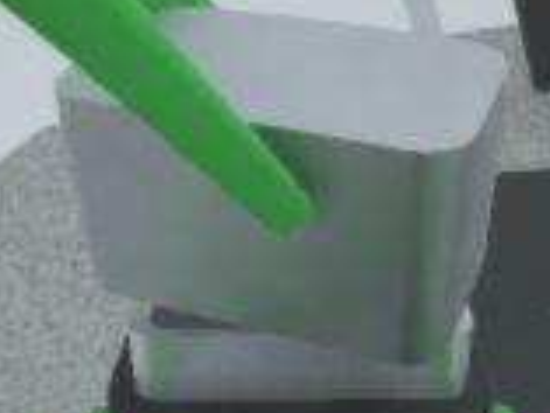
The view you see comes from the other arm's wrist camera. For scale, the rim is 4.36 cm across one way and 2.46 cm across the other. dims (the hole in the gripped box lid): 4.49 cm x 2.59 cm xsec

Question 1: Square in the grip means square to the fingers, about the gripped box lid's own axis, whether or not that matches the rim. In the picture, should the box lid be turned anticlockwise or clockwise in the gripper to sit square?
anticlockwise
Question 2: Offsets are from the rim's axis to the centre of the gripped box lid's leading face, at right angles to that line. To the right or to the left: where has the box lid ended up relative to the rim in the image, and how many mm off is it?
To the left, 1.4 mm
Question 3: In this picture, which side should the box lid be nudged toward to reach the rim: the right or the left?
It should be nudged toward the right.
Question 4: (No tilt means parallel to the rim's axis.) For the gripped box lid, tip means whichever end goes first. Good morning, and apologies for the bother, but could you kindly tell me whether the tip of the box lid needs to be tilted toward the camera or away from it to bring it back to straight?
Toward
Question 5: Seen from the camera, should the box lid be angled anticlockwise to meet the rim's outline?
Yes
